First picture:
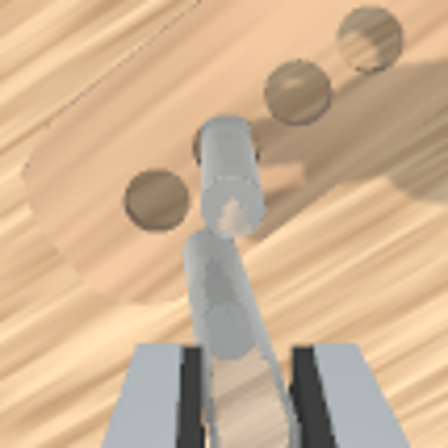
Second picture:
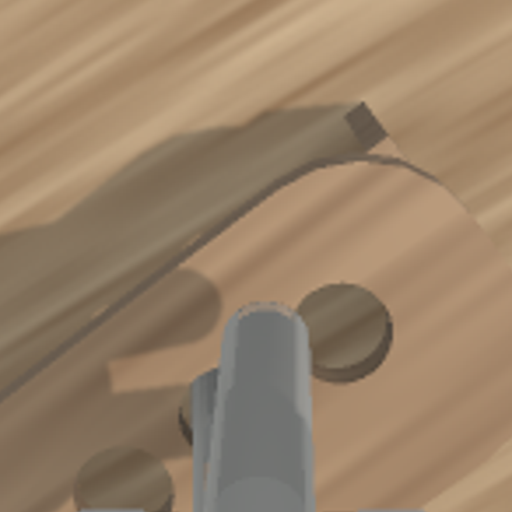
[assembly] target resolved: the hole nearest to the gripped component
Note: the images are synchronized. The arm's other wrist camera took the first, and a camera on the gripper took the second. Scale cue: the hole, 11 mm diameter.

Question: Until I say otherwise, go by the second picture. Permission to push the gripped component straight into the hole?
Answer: No. Swing the gripped component's back end 4 degrees right and 3 degrees towards the camera, pivoting on its tip. Shift the gripped component 7.4 mm right and 6.0 mm away from the camera. Then slide it straight in.
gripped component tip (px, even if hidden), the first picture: (209, 252)
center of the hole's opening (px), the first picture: (157, 201)
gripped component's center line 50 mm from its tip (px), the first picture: (237, 365)
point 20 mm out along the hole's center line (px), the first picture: (150, 235)
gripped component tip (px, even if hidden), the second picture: (265, 338)
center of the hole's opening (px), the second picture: (340, 333)
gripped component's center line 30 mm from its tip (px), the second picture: (261, 470)
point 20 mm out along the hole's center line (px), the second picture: (359, 393)
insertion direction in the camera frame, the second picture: [0.02, -0.37, 0.93]
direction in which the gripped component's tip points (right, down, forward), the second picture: [0.07, -0.43, 0.90]
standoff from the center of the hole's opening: 15.5 mm
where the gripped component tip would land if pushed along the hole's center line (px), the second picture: (258, 296)
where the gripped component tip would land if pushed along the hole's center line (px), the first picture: (209, 224)

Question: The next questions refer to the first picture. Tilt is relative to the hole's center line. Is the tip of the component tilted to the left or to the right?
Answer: The tip is tilted to the left.
